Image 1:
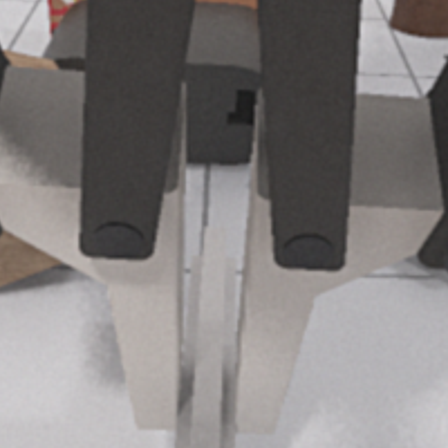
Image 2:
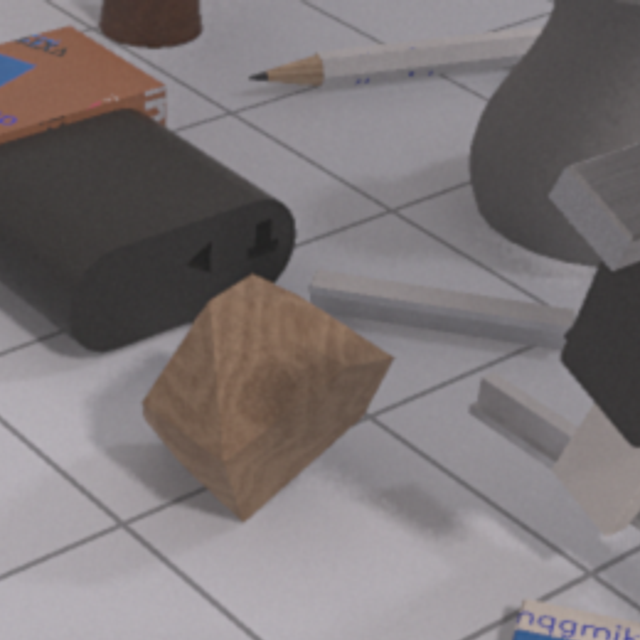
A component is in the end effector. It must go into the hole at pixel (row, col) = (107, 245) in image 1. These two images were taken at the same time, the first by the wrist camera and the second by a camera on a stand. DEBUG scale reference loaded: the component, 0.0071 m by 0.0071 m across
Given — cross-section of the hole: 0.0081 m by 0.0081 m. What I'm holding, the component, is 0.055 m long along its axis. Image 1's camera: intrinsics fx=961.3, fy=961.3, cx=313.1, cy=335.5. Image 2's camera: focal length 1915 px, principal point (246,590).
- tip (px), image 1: (214,246)
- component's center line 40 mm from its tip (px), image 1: (207,402)
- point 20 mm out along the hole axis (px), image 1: (245,143)
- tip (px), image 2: (484,390)
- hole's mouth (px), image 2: (263,238)
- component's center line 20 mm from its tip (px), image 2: (562,442)
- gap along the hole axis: 71.1 mm
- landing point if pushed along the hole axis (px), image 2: (244,229)
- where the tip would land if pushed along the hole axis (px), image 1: (222,90)
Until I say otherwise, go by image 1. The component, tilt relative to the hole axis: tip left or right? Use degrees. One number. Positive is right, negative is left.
0
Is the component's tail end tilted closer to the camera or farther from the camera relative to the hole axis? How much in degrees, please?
0 degrees
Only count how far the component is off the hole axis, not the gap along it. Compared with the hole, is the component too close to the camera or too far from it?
Too close
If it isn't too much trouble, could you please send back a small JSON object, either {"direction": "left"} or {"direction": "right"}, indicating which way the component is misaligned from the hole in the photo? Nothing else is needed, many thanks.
{"direction": "left"}
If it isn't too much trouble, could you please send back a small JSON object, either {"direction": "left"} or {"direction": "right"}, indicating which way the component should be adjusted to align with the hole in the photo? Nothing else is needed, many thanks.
{"direction": "right"}
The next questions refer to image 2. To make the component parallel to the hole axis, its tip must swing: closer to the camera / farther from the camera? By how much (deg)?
0 degrees
